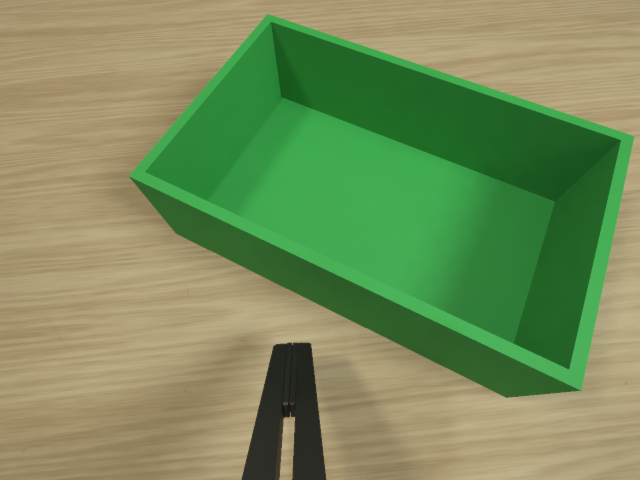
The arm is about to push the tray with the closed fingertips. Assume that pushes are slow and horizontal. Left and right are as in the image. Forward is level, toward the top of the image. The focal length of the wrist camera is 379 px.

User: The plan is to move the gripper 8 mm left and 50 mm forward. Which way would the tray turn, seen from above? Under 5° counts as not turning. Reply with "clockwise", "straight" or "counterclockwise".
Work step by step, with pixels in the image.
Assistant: The push goes from (293, 348) to (277, 221).
In the image, it goes mostly up.
The center of mass is at (375, 198). Projected to the push's height, it's at (377, 193).
The push's line passes left of the center of mass.
Pushing up, left of the center of mass, turns it clockwise.
Answer: clockwise
